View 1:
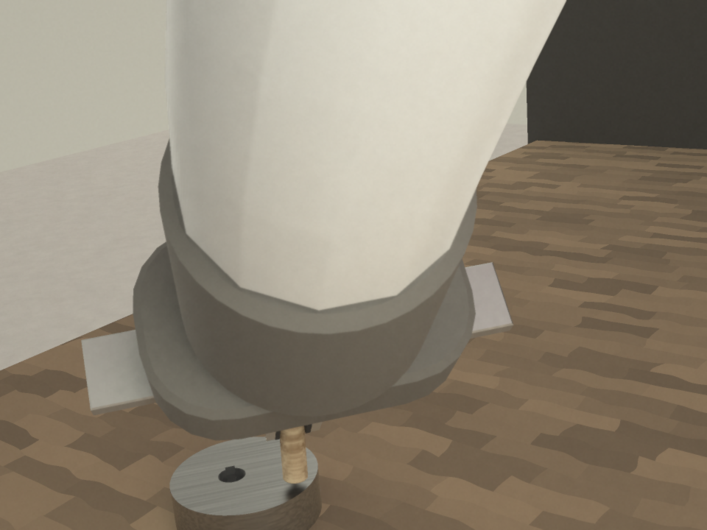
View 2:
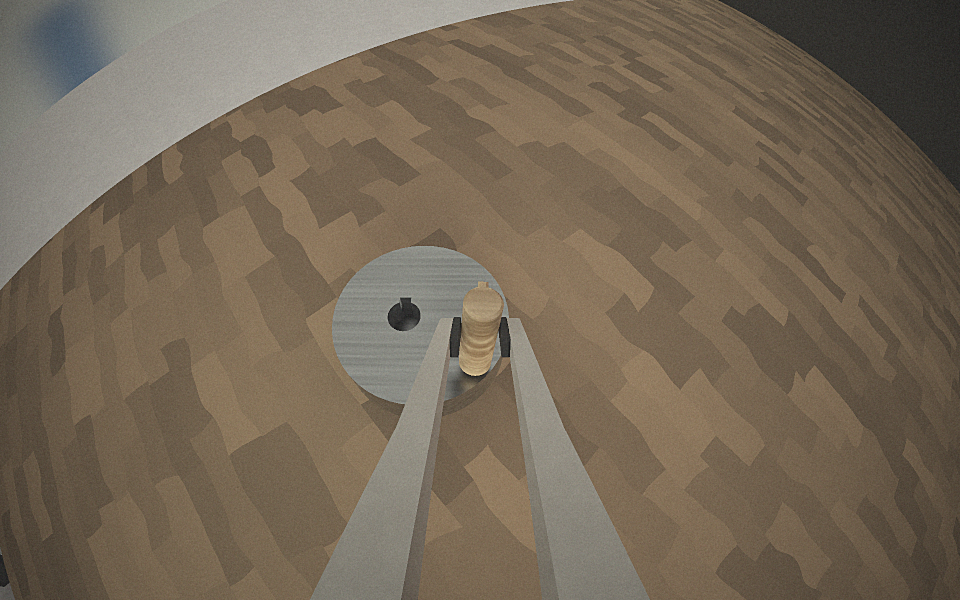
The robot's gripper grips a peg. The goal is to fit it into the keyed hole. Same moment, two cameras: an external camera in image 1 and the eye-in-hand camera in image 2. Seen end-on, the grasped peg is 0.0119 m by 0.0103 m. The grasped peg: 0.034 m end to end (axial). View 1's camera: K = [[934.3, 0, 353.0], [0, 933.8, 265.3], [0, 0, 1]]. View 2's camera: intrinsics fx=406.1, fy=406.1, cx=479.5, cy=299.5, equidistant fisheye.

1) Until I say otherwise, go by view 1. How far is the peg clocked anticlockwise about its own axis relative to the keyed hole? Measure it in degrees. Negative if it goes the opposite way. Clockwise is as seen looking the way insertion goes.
-1

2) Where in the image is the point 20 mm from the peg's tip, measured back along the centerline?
[292, 433]

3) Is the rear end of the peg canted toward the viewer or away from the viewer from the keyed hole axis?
Away

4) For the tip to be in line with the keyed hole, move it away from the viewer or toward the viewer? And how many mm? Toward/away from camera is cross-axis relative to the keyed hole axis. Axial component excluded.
Away, 16.0 mm

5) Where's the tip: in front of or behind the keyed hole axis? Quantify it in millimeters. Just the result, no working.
In front, 16.0 mm

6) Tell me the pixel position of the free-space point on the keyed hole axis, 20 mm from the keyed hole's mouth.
[225, 433]

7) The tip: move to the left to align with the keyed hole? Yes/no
Yes

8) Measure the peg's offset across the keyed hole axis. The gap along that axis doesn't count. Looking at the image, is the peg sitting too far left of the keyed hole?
No

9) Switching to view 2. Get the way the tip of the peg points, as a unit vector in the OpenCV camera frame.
[-0.08, 0.58, 0.81]

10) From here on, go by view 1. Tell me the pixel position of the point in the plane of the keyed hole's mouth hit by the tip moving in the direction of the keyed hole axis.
[296, 485]

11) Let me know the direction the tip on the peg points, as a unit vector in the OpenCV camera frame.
[0.06, 0.97, 0.22]

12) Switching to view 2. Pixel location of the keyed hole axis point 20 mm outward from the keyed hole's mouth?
[395, 285]

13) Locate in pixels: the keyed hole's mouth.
[404, 316]

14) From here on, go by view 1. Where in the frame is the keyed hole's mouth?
[231, 475]

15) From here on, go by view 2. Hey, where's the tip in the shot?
[474, 362]

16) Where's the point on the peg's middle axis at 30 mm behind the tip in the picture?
[482, 310]

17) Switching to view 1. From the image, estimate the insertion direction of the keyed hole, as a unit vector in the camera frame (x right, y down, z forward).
[0.08, 0.95, 0.31]

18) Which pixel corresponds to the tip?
[295, 478]

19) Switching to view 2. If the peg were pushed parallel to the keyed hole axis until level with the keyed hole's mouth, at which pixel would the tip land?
[474, 365]

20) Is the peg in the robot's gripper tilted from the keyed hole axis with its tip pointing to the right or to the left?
Left
